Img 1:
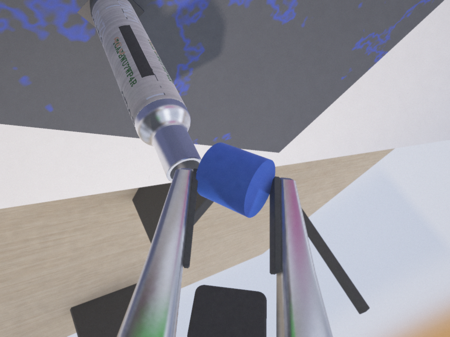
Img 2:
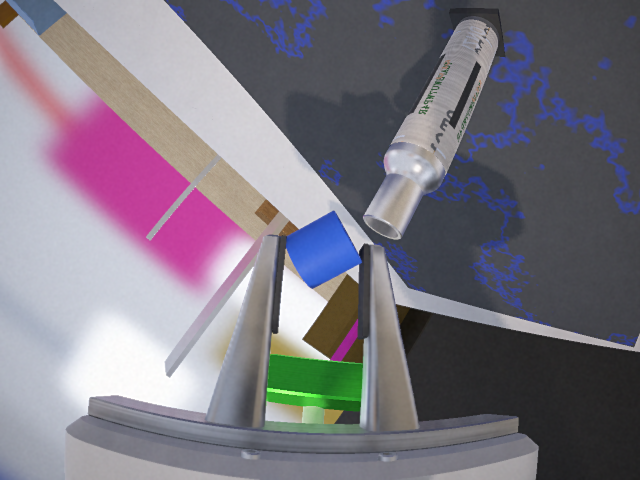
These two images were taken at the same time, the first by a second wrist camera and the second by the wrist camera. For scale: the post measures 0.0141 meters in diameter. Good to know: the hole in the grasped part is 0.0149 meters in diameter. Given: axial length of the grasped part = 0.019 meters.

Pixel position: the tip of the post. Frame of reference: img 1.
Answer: [185, 170]

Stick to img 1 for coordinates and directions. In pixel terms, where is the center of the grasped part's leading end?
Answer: [213, 169]

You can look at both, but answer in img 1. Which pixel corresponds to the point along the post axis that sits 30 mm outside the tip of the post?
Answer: [218, 243]

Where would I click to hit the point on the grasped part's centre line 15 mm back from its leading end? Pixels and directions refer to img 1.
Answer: [250, 184]

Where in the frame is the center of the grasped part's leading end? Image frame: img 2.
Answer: [348, 236]

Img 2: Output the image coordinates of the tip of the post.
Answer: [381, 228]

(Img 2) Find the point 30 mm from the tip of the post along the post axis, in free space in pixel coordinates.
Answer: [335, 310]

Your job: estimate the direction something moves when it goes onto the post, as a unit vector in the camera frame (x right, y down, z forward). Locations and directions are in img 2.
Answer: [0.51, -0.84, 0.20]

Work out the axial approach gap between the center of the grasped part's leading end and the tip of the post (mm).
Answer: 6.6 mm

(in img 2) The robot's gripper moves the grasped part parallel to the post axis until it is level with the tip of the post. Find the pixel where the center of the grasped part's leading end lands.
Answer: [358, 219]

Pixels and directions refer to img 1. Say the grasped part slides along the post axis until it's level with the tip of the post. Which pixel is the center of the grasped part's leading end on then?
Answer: [205, 155]

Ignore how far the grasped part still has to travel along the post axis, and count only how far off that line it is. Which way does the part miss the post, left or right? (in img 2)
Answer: left

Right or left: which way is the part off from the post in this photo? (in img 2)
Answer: It's off to the left.

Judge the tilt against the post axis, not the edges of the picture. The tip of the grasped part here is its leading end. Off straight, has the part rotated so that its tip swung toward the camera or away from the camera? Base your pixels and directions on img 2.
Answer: Toward the camera

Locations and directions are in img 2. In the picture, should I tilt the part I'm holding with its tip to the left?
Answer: Yes

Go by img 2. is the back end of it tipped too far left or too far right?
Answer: left

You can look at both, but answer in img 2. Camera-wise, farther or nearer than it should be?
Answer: Farther

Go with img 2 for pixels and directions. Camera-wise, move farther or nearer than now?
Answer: Nearer

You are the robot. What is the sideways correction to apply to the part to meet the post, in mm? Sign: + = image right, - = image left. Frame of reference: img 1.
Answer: -8.9 mm

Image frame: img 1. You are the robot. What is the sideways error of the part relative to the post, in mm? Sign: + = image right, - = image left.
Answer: +8.9 mm

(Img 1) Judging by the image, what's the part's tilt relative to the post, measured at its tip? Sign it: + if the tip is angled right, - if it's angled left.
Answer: -34°

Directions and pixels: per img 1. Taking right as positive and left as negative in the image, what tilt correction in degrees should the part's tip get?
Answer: 34°
